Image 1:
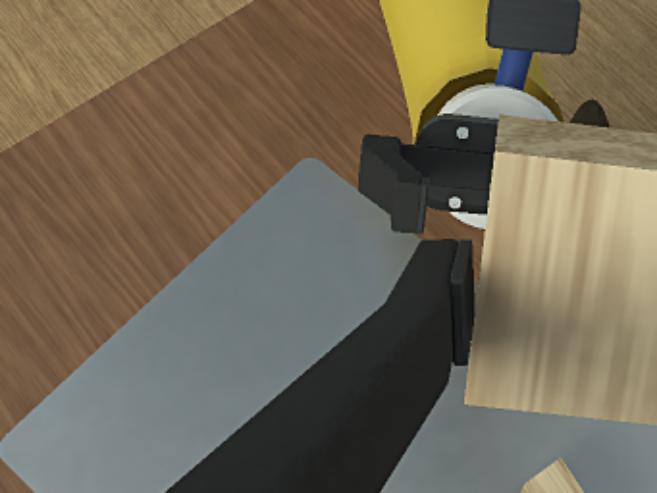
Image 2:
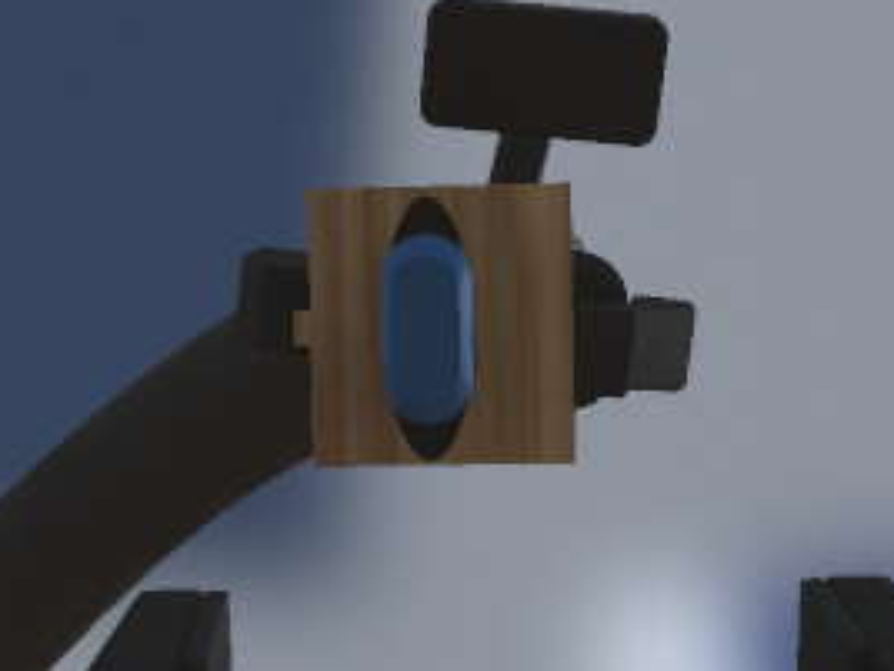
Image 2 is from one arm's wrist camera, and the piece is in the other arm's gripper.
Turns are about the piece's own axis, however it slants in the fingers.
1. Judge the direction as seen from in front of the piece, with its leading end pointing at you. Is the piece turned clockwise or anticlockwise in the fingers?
anticlockwise

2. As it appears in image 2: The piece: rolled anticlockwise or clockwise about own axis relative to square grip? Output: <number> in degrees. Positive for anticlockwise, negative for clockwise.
9

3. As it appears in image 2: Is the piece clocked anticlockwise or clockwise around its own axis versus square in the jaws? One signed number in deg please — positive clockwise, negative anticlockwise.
-9

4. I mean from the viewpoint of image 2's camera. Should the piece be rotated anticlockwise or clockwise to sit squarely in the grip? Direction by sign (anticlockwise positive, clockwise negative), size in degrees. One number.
-9
